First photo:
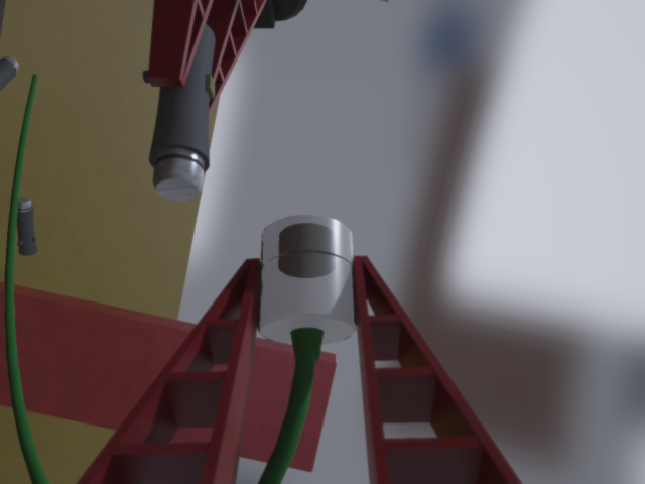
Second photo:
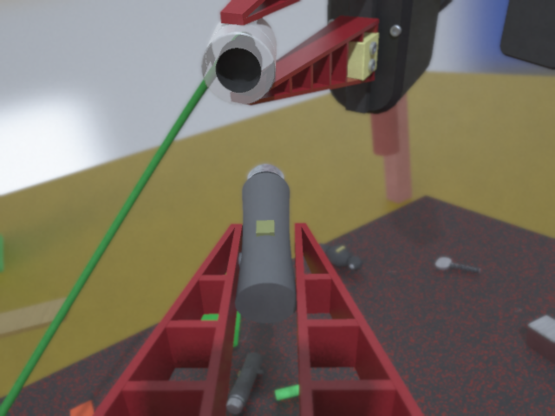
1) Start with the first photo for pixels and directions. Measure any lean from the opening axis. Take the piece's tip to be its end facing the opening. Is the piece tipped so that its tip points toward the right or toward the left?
Its tip points toward the right.
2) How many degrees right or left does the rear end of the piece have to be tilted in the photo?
2.7° right.
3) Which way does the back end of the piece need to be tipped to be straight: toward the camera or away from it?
The back end needs to be tipped away from the camera.
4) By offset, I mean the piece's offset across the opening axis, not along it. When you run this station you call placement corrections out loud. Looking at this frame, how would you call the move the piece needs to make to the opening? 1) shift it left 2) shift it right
2
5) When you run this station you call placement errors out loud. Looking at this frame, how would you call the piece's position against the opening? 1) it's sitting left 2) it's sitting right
1
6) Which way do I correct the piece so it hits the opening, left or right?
right
